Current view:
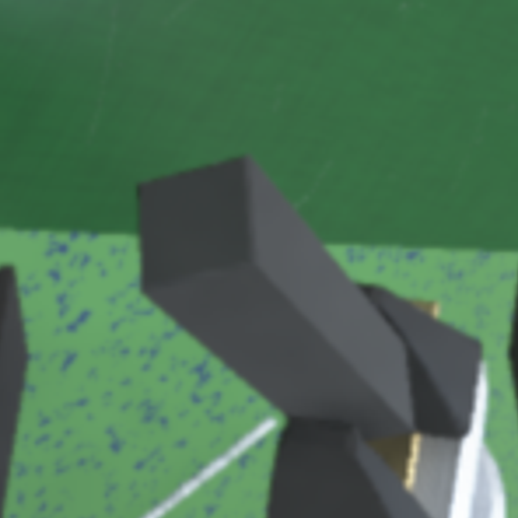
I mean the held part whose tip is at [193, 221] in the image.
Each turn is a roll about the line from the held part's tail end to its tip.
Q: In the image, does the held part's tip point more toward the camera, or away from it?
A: Toward
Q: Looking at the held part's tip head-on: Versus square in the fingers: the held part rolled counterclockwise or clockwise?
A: Counterclockwise
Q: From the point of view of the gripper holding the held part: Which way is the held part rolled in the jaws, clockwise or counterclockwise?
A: Clockwise
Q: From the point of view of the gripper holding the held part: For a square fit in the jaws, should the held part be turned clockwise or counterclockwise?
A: Counterclockwise
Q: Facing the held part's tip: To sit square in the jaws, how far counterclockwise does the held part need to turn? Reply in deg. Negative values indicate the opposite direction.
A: -16
